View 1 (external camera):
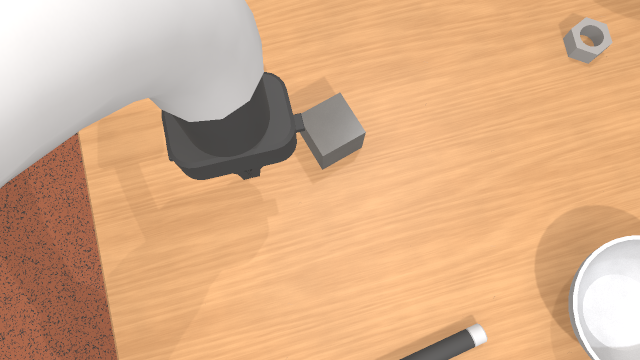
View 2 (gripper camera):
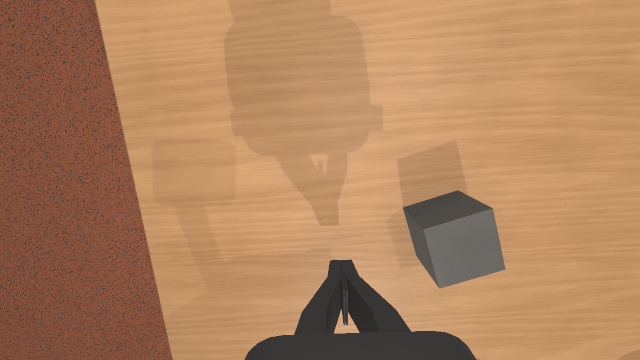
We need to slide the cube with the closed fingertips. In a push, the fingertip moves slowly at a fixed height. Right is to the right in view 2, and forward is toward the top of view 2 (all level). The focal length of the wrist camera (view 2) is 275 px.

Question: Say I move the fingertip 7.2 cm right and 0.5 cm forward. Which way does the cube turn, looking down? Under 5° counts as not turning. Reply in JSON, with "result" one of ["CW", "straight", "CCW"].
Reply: {"result": "CCW"}

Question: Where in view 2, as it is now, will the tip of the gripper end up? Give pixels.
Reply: [460, 267]

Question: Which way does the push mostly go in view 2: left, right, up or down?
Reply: right

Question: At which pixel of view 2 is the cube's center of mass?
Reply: [449, 235]
